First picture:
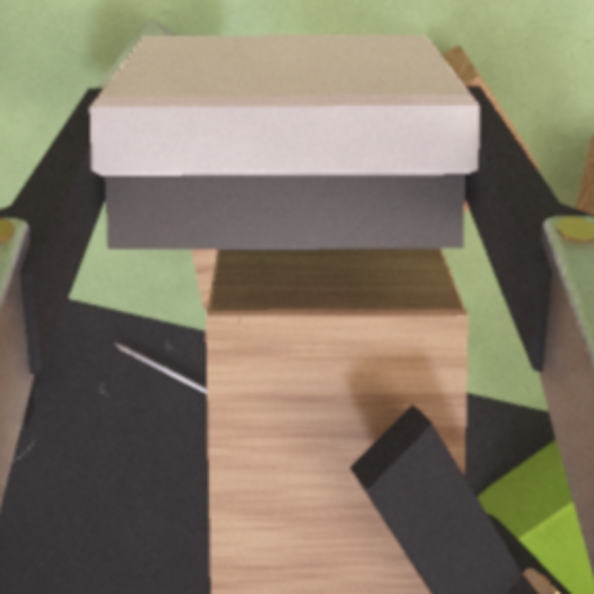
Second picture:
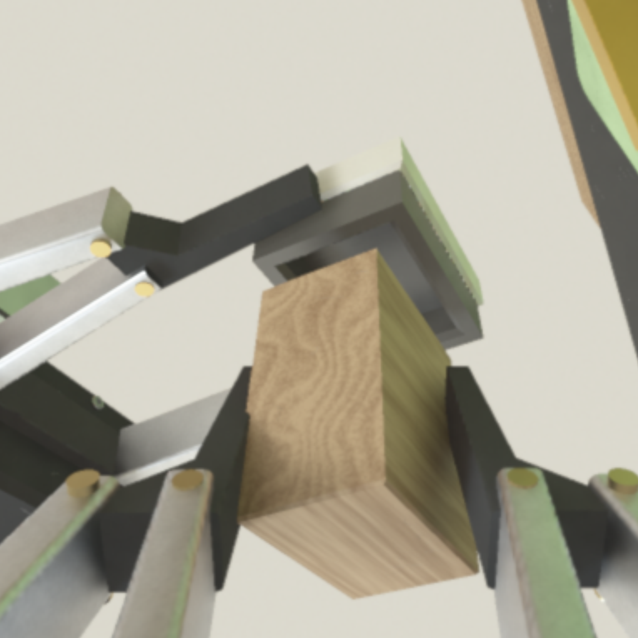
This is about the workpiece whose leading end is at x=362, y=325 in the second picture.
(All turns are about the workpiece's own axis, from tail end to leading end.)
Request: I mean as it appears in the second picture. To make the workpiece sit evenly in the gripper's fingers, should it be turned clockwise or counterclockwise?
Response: clockwise
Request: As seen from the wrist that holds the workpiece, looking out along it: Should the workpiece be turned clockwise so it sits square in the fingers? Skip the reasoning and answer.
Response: yes
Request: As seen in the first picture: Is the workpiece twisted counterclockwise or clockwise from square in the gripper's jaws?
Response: clockwise
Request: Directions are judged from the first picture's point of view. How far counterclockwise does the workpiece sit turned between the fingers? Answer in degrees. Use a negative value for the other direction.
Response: -27
